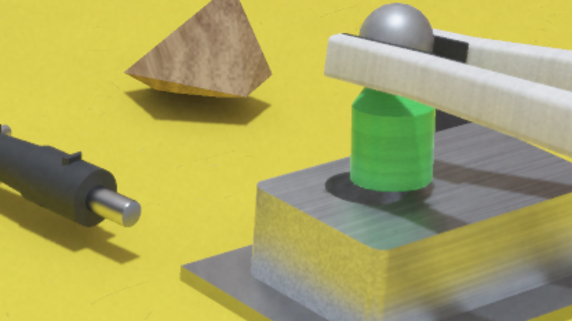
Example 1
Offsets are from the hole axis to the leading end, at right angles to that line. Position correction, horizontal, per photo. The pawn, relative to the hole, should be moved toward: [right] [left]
Left
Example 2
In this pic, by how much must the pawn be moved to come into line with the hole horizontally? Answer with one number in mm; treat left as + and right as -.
+7 mm
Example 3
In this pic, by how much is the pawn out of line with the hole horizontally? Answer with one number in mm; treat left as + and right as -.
-7 mm
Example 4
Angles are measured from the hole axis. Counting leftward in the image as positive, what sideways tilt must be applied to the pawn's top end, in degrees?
-3.5°
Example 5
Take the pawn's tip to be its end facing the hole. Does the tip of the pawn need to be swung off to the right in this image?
No.
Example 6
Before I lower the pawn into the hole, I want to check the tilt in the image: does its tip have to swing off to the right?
No
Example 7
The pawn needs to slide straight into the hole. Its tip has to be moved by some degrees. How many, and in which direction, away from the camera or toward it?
5.1 degrees, away from the camera.
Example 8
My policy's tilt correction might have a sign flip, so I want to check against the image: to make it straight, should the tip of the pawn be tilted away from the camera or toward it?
The tip should be tilted away from the camera.
